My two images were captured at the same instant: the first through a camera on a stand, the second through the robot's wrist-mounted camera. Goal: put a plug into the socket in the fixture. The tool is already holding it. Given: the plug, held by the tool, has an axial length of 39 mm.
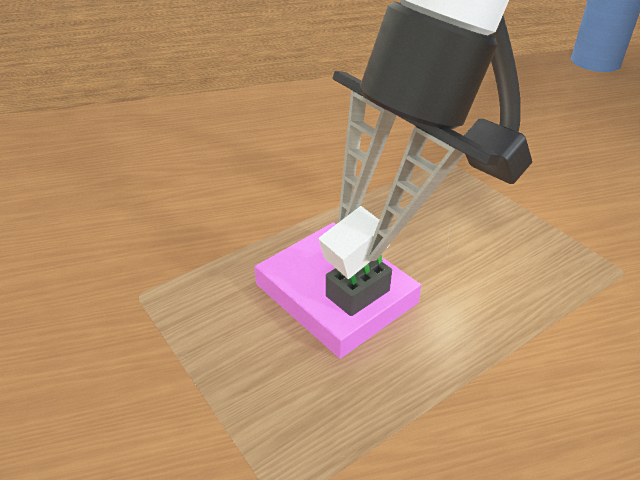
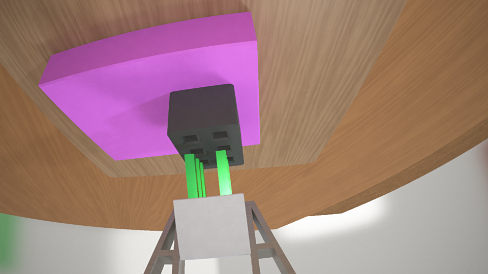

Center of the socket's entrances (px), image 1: (359, 272)
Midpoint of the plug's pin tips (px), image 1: (360, 266)
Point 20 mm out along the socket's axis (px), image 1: (360, 250)
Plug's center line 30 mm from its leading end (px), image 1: (354, 240)
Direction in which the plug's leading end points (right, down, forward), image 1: [0.19, 0.61, 0.77]
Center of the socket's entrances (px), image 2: (210, 151)
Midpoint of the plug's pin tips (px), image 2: (208, 158)
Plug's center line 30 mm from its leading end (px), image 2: (216, 228)
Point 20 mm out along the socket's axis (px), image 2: (212, 194)
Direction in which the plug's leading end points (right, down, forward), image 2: [-0.12, -0.97, 0.23]
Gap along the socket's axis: 4.0 mm
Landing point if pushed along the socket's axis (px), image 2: (208, 149)
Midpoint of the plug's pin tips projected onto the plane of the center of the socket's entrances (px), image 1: (360, 270)
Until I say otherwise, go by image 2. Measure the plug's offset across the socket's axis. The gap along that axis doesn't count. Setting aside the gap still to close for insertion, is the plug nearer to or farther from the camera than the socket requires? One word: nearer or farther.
nearer
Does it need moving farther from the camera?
Yes.
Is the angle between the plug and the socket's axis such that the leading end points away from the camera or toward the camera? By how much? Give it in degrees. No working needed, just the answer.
Toward, 15 degrees
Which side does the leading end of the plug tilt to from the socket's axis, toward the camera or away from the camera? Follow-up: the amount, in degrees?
Toward, 15 degrees
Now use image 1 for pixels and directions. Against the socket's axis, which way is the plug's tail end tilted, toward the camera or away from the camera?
Toward
